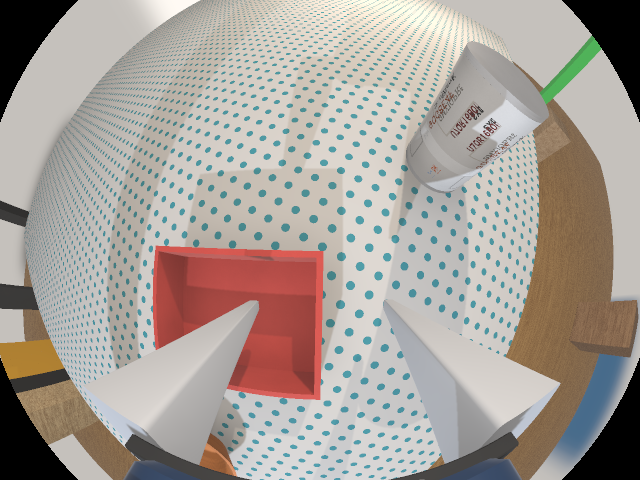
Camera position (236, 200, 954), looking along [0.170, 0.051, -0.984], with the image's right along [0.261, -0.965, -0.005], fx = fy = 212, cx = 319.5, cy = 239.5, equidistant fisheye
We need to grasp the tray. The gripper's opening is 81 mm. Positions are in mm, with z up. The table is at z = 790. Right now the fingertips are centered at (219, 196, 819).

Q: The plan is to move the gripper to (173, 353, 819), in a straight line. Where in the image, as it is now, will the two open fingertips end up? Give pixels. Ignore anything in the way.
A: (110, 286) and (162, 297)

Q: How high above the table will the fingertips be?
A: 29 mm

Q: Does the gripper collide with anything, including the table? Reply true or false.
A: true

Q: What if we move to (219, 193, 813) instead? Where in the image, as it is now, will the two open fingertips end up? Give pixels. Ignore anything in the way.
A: (264, 304) and (383, 303)

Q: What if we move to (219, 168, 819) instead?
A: (299, 317) and (419, 311)
